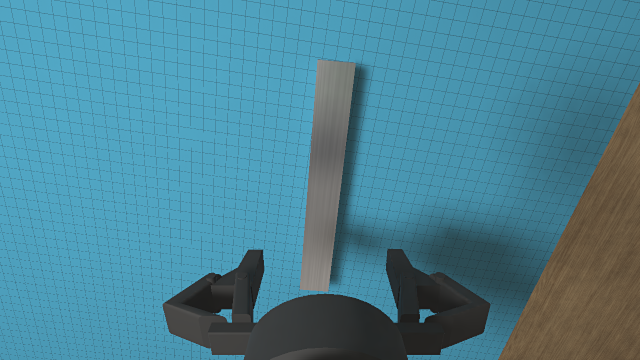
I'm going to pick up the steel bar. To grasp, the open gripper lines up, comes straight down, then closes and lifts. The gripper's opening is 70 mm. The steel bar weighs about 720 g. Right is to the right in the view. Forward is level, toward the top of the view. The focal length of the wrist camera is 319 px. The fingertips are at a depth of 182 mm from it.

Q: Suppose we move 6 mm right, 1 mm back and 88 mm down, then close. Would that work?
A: Yes

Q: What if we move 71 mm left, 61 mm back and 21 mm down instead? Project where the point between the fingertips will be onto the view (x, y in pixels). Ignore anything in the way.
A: (223, 312)

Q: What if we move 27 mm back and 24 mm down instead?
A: (323, 272)
